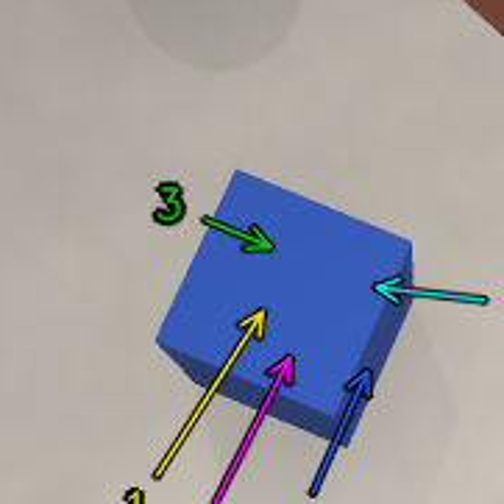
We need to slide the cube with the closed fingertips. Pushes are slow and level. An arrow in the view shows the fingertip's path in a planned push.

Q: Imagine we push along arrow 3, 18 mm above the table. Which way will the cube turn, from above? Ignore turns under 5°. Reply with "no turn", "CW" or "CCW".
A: CW
